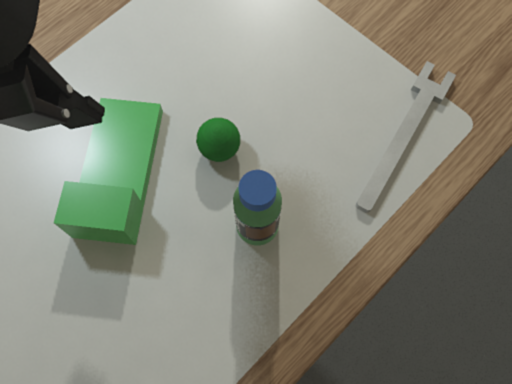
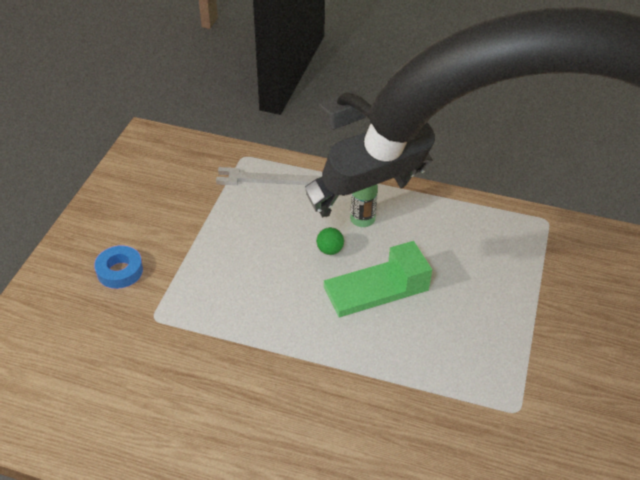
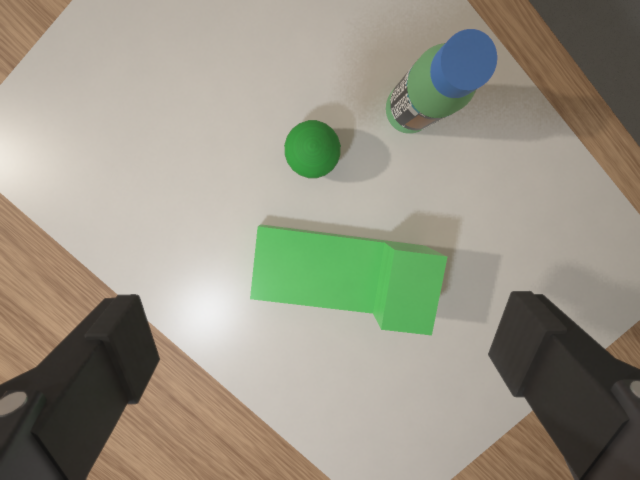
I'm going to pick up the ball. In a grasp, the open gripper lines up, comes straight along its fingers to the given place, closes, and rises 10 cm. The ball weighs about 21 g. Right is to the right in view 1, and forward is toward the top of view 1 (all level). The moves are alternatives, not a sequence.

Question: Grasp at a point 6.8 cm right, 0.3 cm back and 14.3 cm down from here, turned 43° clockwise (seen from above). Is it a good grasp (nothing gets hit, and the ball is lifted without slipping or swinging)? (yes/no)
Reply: yes

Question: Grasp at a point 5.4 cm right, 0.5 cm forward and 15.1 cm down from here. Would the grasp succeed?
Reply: Yes

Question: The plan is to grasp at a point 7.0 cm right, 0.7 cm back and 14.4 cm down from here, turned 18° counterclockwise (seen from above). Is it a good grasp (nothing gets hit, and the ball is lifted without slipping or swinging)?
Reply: No.

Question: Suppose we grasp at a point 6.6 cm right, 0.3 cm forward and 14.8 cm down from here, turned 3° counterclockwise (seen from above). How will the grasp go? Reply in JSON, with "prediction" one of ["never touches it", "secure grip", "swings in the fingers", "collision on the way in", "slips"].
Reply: {"prediction": "secure grip"}

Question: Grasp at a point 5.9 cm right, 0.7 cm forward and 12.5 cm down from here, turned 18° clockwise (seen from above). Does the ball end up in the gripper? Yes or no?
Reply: No

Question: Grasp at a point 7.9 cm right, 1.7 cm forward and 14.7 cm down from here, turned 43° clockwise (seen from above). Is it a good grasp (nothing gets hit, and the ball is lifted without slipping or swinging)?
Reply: Yes

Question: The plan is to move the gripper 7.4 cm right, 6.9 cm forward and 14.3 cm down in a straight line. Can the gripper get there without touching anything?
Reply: No.
